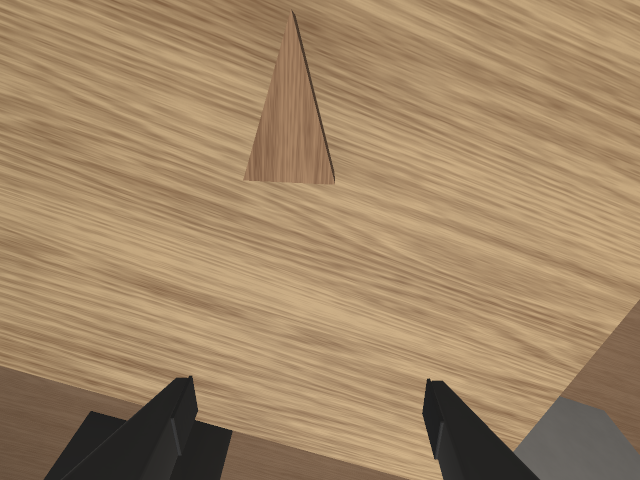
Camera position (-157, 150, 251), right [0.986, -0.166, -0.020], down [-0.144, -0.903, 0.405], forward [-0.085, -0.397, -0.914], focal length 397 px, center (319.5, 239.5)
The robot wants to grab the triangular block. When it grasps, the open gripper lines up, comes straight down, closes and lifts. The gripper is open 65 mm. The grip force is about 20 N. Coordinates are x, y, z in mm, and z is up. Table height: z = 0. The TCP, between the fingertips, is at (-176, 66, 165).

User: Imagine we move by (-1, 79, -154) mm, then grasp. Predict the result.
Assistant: It's held firmly, and lifts cleanly.

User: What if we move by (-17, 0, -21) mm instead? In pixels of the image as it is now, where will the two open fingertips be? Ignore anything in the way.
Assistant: (166, 351) and (359, 353)

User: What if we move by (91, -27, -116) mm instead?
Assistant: (429, 254) and (546, 254)

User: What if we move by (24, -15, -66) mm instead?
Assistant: (301, 301) and (447, 302)

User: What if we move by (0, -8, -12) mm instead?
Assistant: (214, 383) and (417, 385)

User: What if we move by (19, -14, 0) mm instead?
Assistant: (271, 421) and (493, 424)

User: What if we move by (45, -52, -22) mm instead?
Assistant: (367, 438) and (540, 441)

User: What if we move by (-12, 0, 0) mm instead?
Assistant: (155, 397) and (381, 400)
